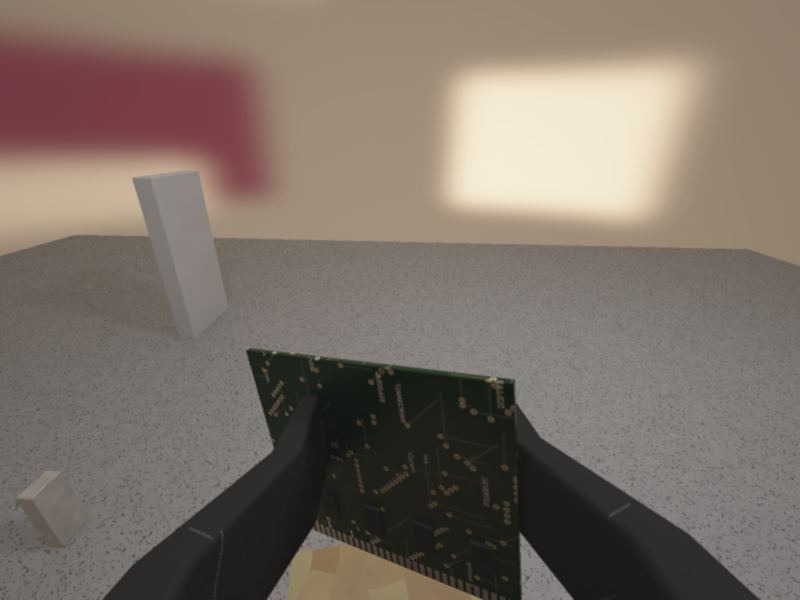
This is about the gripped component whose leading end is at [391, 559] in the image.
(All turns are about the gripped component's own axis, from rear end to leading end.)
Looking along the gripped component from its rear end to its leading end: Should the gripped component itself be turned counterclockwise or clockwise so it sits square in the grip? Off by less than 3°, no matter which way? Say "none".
counterclockwise

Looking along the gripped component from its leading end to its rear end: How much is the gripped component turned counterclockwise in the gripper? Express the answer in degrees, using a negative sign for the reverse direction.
26.8

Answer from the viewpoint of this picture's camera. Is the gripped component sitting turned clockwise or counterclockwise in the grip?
clockwise
